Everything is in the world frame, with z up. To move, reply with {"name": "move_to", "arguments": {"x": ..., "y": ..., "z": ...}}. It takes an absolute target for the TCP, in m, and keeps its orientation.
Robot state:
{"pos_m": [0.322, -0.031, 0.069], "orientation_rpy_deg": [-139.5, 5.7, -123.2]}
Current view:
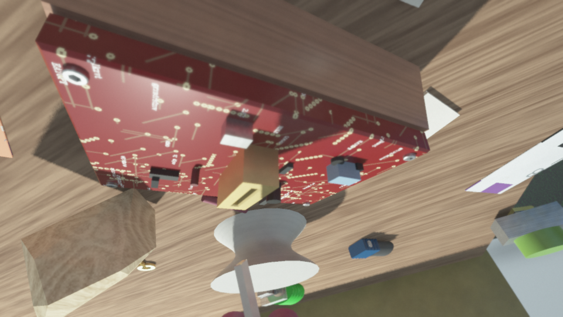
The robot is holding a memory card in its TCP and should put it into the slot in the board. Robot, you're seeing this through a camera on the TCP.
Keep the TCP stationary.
{"name": "move_to", "arguments": {"x": 0.322, "y": -0.031, "z": 0.069}}

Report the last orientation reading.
[-139.5, 5.7, -123.2]
